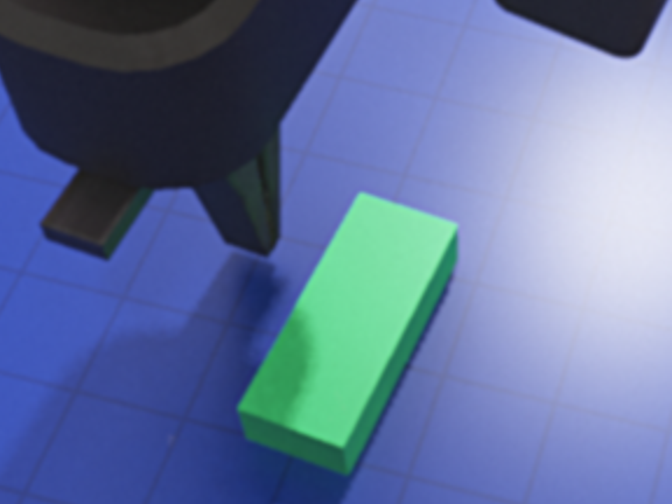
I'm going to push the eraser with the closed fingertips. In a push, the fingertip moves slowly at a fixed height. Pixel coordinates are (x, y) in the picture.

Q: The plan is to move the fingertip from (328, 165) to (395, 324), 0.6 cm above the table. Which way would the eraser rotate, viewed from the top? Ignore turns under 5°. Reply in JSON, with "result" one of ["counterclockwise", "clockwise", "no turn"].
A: {"result": "clockwise"}
